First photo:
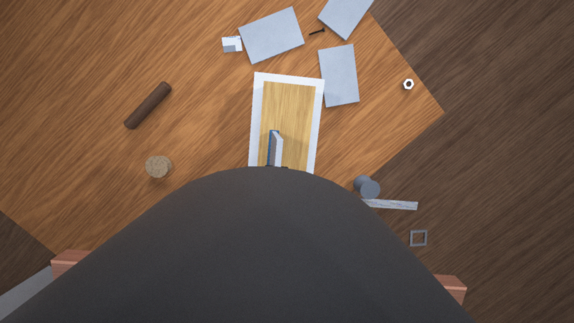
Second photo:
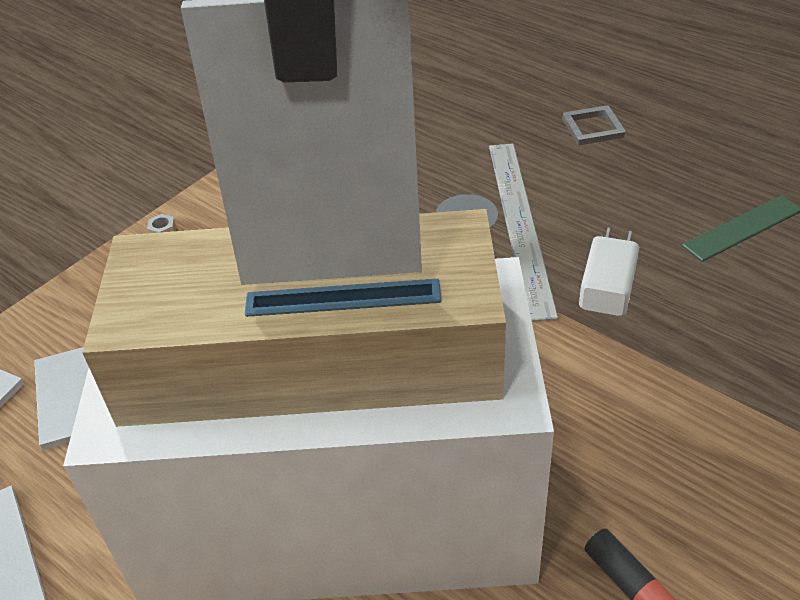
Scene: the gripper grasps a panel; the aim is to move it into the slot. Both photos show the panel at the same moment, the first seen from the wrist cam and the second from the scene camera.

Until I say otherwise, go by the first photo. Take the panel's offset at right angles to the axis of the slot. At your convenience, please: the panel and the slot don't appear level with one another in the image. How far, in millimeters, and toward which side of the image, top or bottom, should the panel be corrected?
Toward the bottom, 2.7 mm
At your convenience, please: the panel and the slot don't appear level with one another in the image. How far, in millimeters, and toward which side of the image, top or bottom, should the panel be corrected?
Toward the bottom, 2.7 mm
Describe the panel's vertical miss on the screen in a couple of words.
Too far up
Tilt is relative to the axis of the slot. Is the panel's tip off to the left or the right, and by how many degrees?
The left, 4°
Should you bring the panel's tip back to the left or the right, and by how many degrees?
The right, 4°
